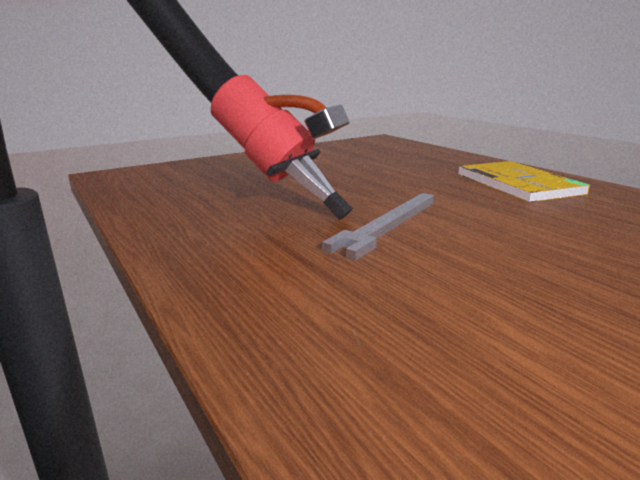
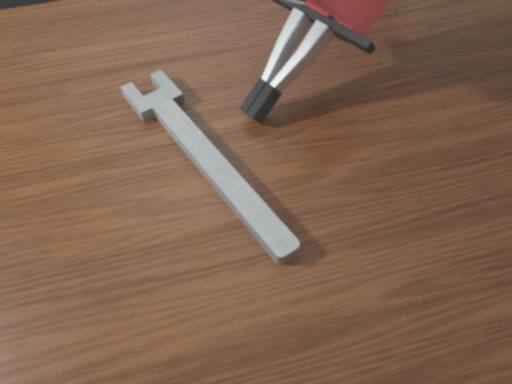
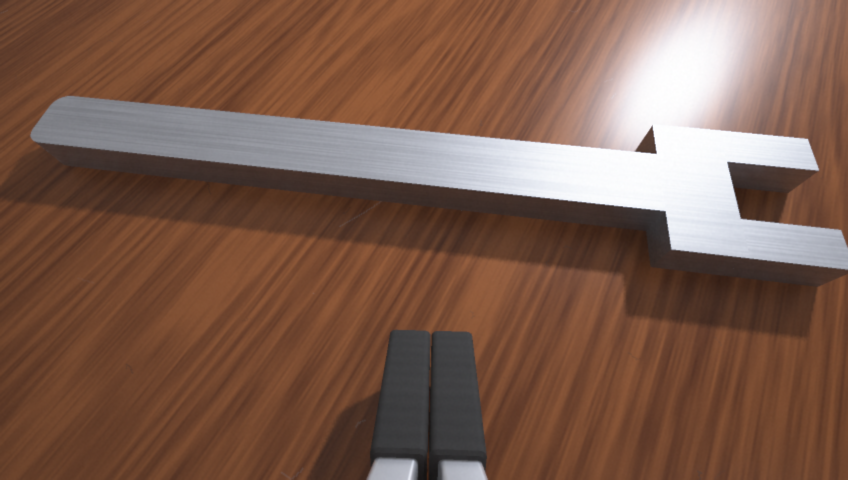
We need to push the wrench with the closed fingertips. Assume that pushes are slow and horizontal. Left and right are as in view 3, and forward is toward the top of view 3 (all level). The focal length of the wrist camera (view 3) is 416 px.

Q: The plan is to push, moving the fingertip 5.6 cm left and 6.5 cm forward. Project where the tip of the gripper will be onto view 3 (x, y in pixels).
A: [232, 126]

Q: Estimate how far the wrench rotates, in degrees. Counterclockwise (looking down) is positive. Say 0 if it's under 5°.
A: -10

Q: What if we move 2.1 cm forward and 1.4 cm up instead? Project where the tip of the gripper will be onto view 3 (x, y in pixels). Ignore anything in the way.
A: [430, 241]
